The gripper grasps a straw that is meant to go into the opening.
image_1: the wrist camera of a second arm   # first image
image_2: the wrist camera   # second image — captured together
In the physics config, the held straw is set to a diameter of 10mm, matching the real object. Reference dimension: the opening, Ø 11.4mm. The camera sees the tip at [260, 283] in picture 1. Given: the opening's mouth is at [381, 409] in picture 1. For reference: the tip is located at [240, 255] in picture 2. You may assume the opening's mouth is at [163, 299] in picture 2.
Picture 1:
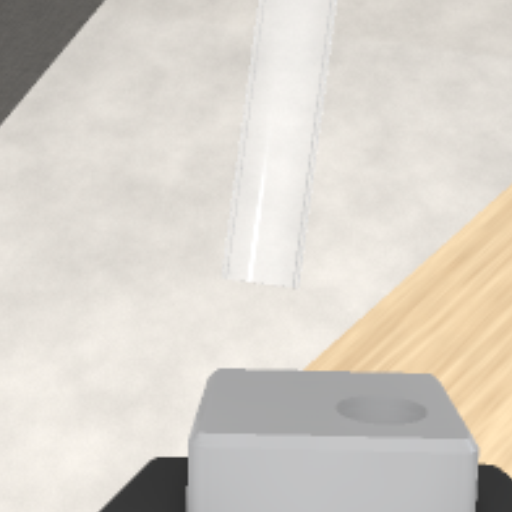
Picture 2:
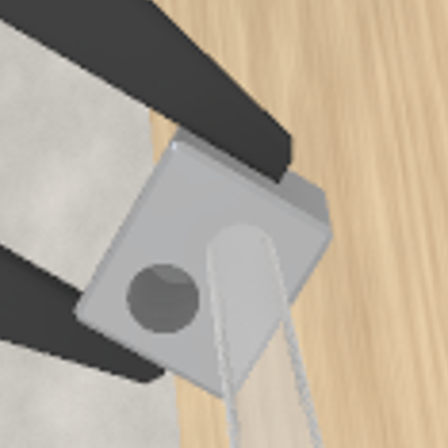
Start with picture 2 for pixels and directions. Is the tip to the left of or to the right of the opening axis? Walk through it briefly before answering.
Tip at [240, 255], opening at [163, 299]
Gap along the axis ≈ 14.5 mm
Pushed straight in, it lands at [243, 232]
Its miss has a component of 81.2 px right
Scale that way ≈ 6.44 px/mm
Offset = 81.2 / 6.44 = 12.6 mm
So: Right
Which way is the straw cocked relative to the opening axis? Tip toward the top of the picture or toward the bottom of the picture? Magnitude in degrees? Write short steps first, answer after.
Tip at [240, 255]
30 mm back along its center line: [259, 357]
If it were straight, that would be at [233, 315]
The difference has a component of 43.5 px toward the bottom of the picture
At about 7.86 px/mm, that's 43.5 / 7.86 = 5.5 mm
Its back end leans asin(5.5 / 30) = 11° that way, so its tip points toward the top of the picture
So: 11 degrees up
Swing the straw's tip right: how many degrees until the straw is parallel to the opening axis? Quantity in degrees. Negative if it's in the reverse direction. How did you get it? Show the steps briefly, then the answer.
Tip at [240, 255]
30 mm back along its center line: [259, 357]
If it were straight, that would be at [233, 315]
The difference has a component of 26.1 px right
At about 8.23 px/mm, that's 26.1 / 8.23 = 3.2 mm
Its back end leans asin(3.2 / 30) = 6° that way, so its tip points left
So: 6
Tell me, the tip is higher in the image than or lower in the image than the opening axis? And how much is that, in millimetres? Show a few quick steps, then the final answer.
Tip at [240, 255], opening at [163, 299]
Gap along the axis ≈ 14.5 mm
Pushed straight in, it lands at [243, 232]
Its miss has a component of 66.2 px toward the top of the picture
Scale that way ≈ 6.24 px/mm
Offset = 66.2 / 6.24 = 10.6 mm
So: 10.6 mm higher
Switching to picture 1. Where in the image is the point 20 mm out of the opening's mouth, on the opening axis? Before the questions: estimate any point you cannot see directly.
[388, 249]
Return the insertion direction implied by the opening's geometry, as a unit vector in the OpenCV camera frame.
[-0.03, 0.99, 0.15]
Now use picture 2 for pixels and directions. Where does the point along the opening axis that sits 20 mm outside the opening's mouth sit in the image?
[150, 338]
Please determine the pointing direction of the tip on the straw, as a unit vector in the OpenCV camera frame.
[-0.11, -0.41, 0.91]
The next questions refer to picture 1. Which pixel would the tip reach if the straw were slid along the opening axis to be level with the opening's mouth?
[257, 393]
